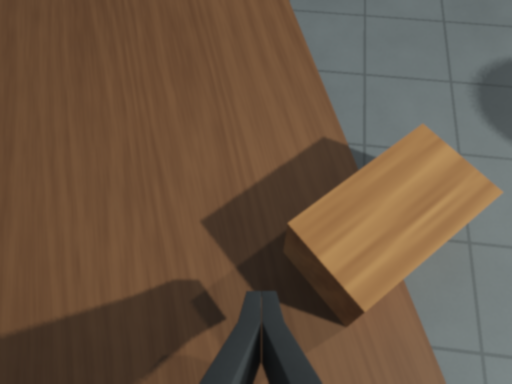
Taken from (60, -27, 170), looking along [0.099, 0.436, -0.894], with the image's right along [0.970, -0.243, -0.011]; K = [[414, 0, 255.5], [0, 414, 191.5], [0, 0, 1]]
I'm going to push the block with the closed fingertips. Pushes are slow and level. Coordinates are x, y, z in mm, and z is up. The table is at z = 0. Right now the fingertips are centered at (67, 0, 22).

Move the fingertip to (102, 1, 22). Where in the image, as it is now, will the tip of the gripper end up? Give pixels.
(355, 282)

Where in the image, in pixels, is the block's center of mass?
(385, 224)

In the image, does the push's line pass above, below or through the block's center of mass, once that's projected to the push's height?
Below it

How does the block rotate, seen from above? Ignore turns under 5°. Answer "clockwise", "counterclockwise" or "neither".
counterclockwise

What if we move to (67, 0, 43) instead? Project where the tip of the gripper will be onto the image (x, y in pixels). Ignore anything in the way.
(261, 297)

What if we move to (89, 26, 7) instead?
(296, 241)

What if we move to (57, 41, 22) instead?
(212, 213)

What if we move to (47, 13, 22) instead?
(197, 289)
